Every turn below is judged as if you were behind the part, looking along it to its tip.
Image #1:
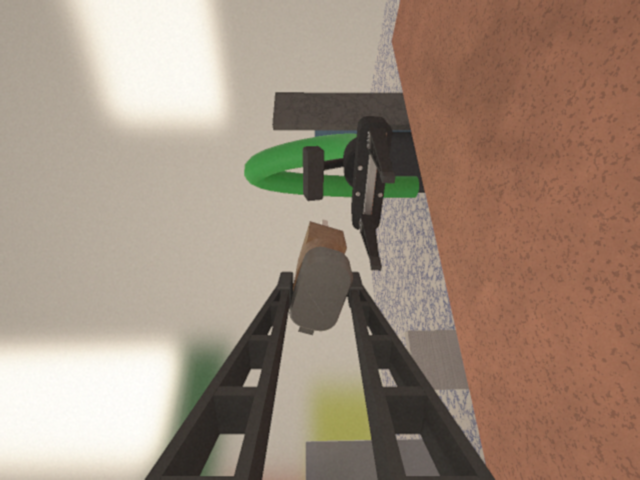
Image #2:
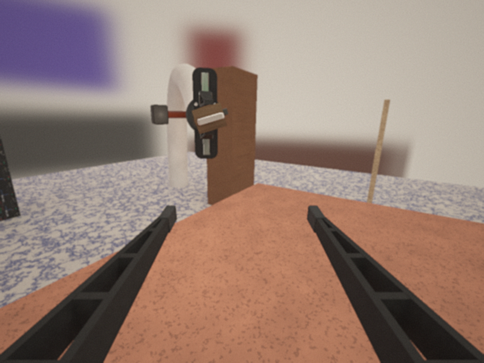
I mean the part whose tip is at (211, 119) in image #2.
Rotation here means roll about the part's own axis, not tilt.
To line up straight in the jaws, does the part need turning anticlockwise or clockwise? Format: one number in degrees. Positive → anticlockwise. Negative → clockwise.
17
